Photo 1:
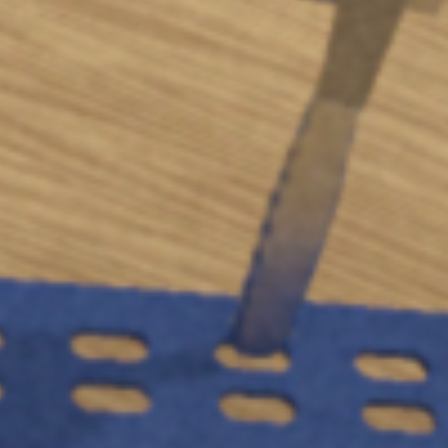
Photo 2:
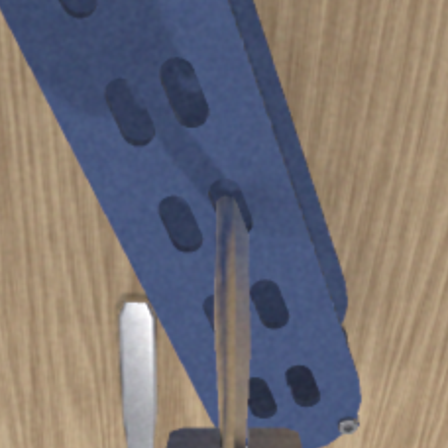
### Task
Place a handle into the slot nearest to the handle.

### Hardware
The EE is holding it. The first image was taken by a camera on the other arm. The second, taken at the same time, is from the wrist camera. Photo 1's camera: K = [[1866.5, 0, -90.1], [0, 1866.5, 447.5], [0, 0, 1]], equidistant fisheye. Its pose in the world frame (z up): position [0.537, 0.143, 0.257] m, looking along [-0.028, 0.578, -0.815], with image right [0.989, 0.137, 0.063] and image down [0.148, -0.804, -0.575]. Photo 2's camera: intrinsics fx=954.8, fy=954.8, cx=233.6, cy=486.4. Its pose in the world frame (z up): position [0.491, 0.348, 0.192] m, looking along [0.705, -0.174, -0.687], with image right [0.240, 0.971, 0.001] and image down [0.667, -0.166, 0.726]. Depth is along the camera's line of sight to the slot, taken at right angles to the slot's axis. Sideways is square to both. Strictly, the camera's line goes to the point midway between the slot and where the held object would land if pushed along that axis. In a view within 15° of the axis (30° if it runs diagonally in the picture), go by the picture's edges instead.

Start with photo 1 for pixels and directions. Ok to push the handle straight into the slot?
Yes. It's lined up and straight, so push it straight in.
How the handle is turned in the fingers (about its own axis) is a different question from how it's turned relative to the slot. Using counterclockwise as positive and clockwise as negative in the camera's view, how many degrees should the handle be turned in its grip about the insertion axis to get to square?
-19.8°
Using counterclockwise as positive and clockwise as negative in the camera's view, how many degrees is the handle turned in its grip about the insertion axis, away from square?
+19.8°
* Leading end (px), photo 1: x=253, y=352
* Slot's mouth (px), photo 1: x=253, y=354
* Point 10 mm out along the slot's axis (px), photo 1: x=267, y=313
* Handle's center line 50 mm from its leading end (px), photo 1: x=329, y=122
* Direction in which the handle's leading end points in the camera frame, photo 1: [-0.06, 0.58, 0.82]
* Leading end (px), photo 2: x=232, y=208
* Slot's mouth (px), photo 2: x=230, y=208
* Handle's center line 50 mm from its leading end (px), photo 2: x=232, y=390
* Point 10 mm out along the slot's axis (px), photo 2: x=230, y=238
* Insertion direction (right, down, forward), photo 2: [0.00, -0.73, 0.69]
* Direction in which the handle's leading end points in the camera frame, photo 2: [0.00, -0.73, 0.69]
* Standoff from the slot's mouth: 0.02 cm
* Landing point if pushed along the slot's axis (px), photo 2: x=232, y=208
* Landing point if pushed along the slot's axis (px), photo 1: x=253, y=352
